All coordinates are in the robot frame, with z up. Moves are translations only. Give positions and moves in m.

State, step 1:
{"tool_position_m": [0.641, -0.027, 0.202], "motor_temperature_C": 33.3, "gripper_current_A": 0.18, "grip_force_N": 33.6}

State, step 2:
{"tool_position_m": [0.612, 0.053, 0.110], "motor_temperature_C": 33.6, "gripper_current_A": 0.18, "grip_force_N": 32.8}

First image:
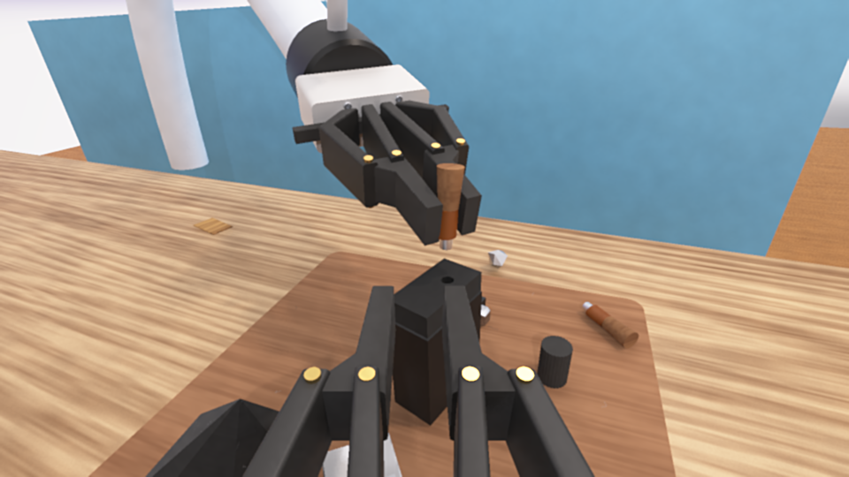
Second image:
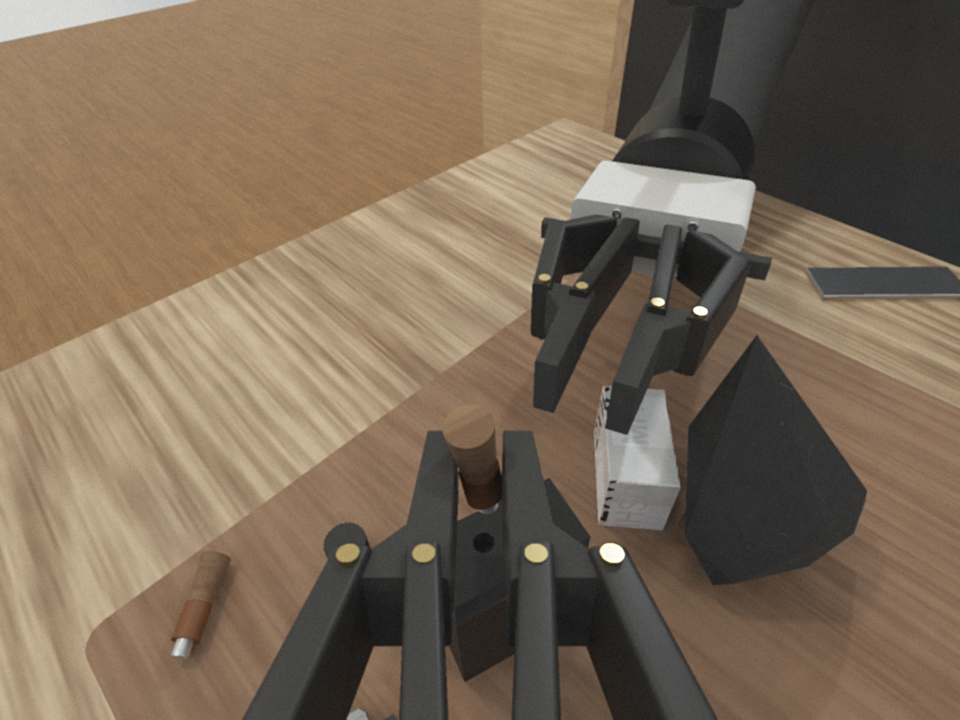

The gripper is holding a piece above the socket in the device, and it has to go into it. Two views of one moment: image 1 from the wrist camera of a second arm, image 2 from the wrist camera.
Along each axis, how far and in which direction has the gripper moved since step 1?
[-0.029, 0.080, -0.092]

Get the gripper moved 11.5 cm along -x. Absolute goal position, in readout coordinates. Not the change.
[0.497, 0.053, 0.110]
